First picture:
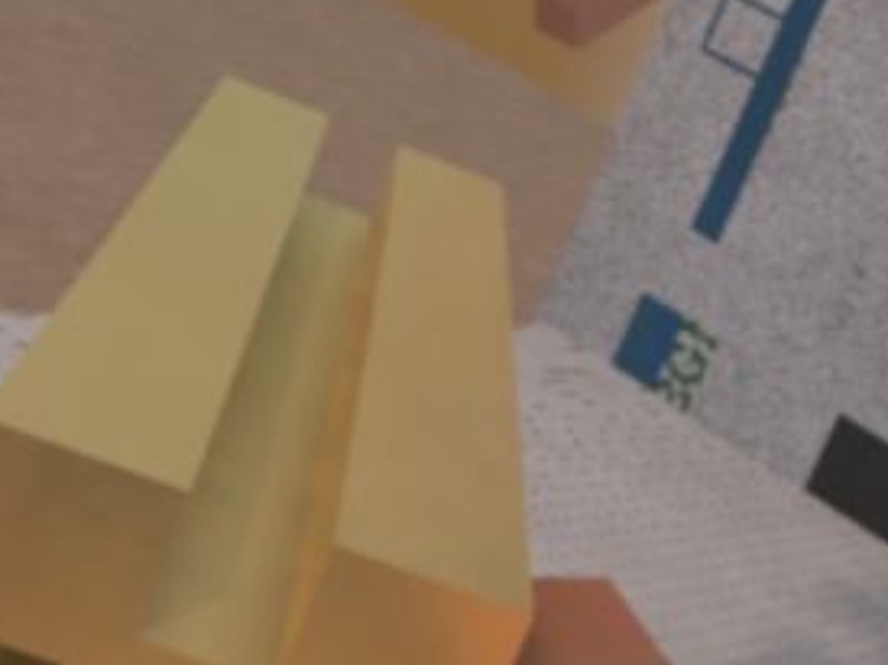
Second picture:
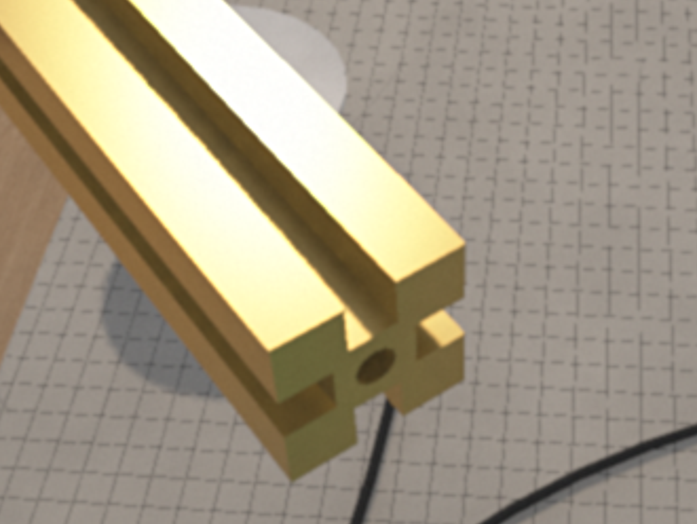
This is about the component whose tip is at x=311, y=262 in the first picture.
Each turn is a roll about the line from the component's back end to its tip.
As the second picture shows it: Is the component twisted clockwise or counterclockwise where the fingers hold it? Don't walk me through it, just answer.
Counterclockwise
